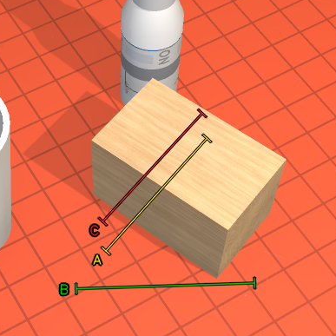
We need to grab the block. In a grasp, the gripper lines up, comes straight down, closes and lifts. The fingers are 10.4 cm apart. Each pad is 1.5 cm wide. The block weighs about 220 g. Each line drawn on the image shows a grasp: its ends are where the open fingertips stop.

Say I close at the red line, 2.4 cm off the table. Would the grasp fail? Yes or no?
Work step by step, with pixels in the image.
Open fingertips: [102, 221] and [202, 113]
Way in: clear.
The fingers overlap it by 3.7 cm from their tips.
Width at the pads: 5.9 cm
Once gripped, the pads press on it head-on.
Weight: about 220 g
Center of mass: [184, 177], 2.2 cm horizontally from the middle of where it's gripped
The pads can hold that.
Answer: No
